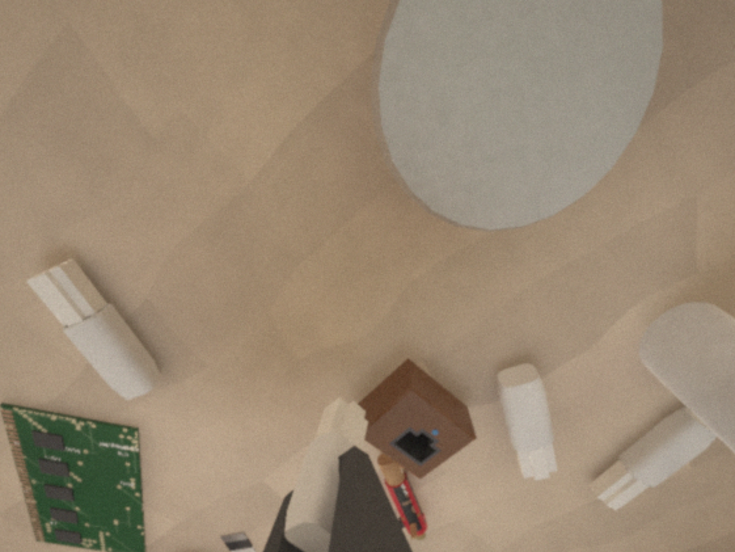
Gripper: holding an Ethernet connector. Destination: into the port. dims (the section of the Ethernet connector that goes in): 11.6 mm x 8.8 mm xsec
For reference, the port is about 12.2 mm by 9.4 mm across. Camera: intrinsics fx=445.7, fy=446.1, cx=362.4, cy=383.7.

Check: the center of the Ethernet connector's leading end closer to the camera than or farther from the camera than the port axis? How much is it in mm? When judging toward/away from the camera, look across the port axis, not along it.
closer, 16 mm
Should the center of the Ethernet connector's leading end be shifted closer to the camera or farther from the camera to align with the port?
farther
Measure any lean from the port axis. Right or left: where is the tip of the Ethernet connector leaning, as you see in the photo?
right
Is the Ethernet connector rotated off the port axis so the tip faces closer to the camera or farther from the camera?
closer
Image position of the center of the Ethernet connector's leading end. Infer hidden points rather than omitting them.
(346, 414)
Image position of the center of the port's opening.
(415, 447)
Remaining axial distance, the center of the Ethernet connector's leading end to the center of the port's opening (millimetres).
3 mm
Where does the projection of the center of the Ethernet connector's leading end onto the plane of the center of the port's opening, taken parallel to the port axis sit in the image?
(347, 408)
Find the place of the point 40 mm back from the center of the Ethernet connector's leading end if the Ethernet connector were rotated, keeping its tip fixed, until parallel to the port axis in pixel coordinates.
(337, 524)
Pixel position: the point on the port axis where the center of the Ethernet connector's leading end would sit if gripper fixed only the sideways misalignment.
(416, 453)
